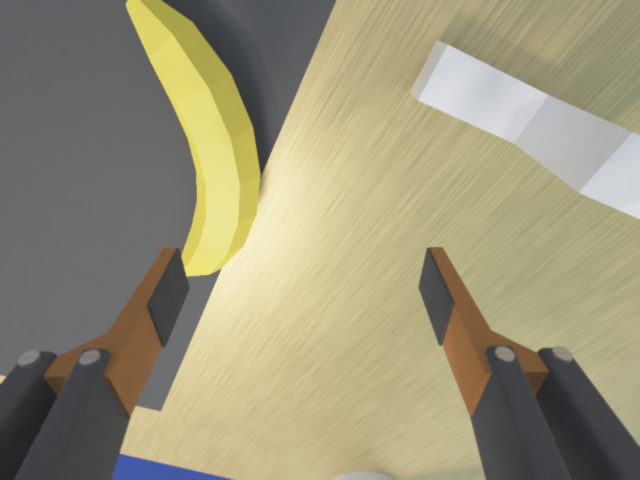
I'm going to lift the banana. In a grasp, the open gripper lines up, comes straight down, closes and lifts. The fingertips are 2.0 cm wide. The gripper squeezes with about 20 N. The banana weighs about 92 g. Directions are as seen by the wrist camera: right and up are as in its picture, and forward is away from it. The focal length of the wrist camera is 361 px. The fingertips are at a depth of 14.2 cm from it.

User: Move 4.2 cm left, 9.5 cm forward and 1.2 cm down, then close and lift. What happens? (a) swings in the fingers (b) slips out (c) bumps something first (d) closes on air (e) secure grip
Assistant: b
